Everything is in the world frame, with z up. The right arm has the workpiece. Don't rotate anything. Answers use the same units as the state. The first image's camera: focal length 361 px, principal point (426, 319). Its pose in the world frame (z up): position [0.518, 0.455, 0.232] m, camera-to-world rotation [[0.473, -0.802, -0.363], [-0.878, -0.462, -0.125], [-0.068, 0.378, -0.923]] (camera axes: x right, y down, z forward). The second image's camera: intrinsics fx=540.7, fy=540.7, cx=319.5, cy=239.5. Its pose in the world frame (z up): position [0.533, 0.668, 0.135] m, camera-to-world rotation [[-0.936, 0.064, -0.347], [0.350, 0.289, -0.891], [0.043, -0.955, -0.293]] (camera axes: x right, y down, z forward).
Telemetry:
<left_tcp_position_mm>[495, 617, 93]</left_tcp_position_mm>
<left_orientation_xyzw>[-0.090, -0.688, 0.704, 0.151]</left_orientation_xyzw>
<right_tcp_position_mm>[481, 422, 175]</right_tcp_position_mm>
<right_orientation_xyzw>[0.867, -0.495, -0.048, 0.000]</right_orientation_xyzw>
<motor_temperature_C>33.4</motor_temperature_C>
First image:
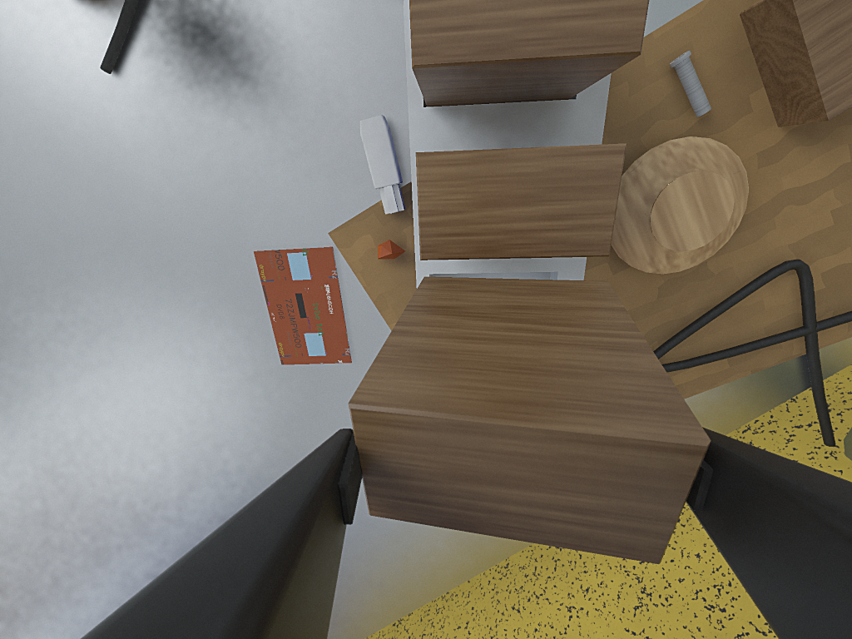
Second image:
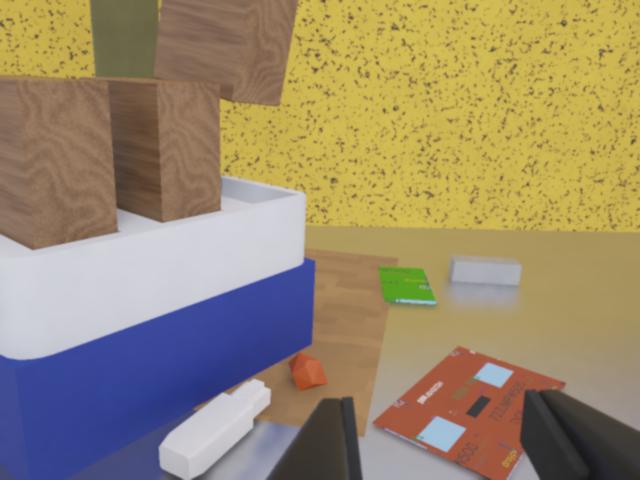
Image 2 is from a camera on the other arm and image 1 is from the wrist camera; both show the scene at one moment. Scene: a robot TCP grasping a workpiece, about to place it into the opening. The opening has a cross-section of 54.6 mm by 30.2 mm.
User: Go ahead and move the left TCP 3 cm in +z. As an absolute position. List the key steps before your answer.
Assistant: Now at [495, 617, 93]
Move by [0, 0, 30]
x: 495 + 0 = 495
y: 617 + 0 = 617
z: 93 + 30 = 123
Answer: [495, 617, 123]
